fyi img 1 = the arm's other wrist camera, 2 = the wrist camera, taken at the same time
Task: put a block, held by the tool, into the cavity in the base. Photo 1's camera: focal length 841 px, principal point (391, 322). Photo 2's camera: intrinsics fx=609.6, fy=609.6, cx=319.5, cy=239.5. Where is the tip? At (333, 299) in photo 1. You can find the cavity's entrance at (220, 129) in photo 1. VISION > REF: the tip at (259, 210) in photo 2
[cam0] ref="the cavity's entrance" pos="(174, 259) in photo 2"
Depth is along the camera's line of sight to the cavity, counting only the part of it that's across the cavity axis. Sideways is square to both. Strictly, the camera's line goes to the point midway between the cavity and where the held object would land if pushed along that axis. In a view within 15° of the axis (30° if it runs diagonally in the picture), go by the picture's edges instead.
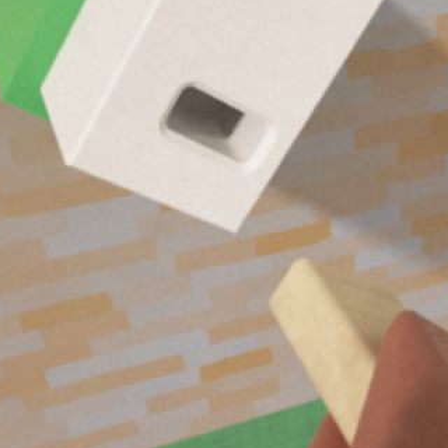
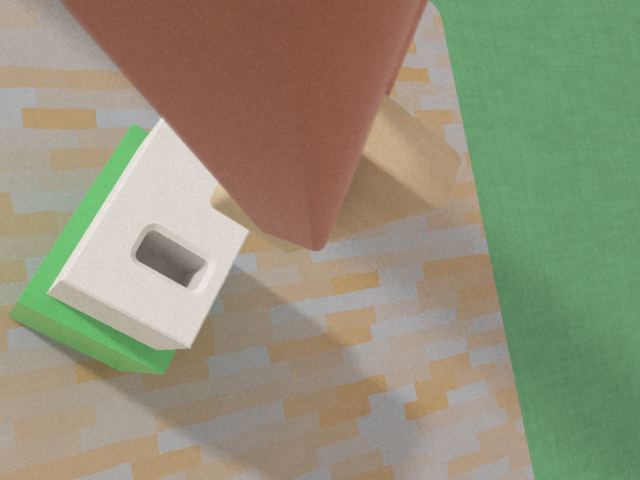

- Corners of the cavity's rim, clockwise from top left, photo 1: (188, 85), (273, 129), (248, 169), (163, 129)
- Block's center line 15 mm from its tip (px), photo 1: (368, 350)
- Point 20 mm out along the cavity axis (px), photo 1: (245, 166)
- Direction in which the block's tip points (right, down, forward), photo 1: [-0.43, -0.58, 0.69]
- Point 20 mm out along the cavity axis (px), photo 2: (192, 250)
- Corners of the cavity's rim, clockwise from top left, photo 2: (151, 226), (212, 262), (196, 292), (133, 256)
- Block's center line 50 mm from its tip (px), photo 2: (386, 150)
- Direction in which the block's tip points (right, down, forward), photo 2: [-0.49, 0.15, 0.86]
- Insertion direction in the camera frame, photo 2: [-0.48, 0.17, 0.86]
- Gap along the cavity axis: 74 mm
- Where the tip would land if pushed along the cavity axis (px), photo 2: (172, 257)
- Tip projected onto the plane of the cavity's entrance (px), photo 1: (217, 126)

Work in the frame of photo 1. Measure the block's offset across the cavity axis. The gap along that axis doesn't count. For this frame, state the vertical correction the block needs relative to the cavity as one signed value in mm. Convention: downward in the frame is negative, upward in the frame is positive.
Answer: -1 mm

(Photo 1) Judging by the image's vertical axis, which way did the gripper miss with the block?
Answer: Up
